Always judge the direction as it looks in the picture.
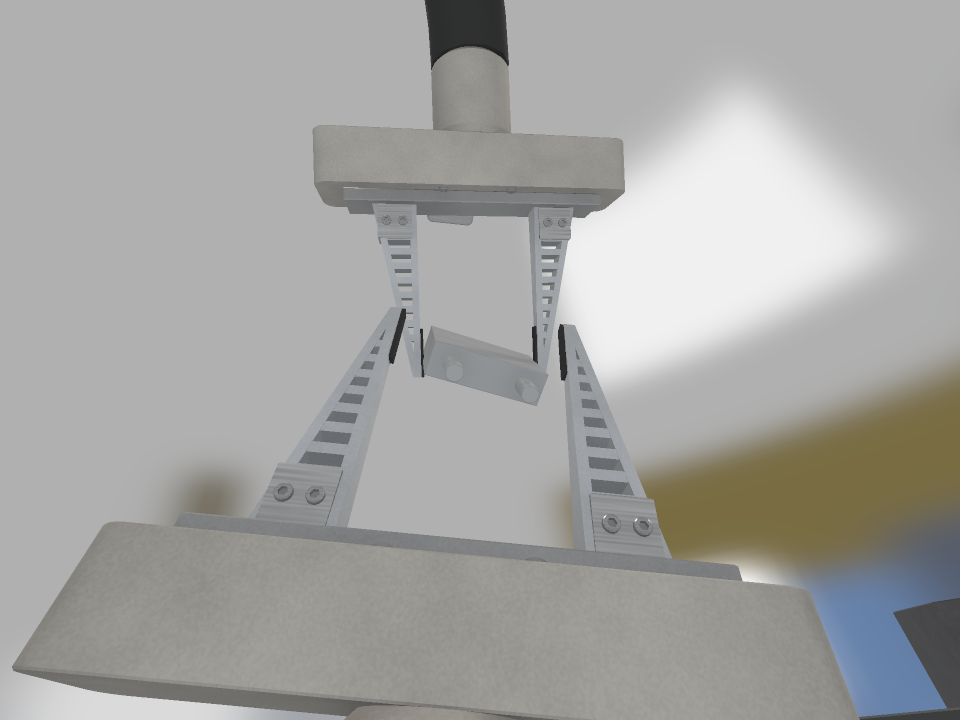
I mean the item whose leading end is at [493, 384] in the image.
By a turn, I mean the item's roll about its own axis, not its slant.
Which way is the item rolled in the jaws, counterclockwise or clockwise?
clockwise
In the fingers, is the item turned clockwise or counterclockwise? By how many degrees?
clockwise, 19 degrees
